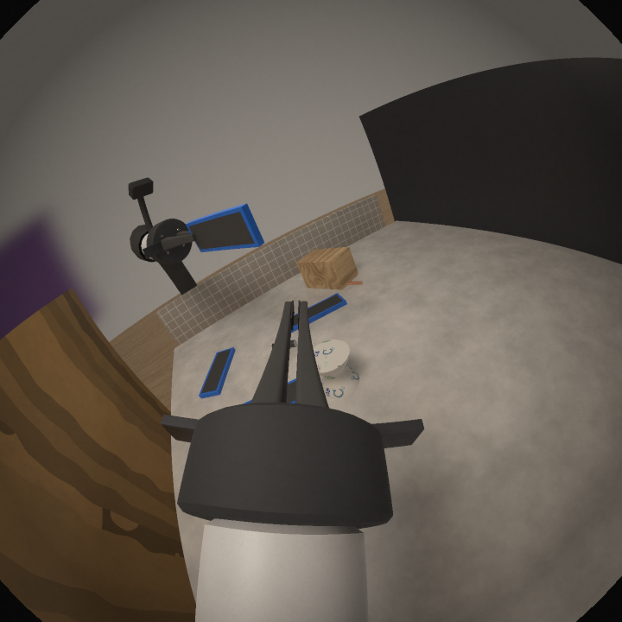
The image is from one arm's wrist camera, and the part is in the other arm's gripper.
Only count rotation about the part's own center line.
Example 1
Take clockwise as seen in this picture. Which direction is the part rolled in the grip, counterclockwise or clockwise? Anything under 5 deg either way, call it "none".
counterclockwise
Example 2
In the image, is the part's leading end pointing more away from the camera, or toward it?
toward
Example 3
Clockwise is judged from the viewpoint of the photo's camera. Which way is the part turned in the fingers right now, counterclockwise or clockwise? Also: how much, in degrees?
11 deg counterclockwise
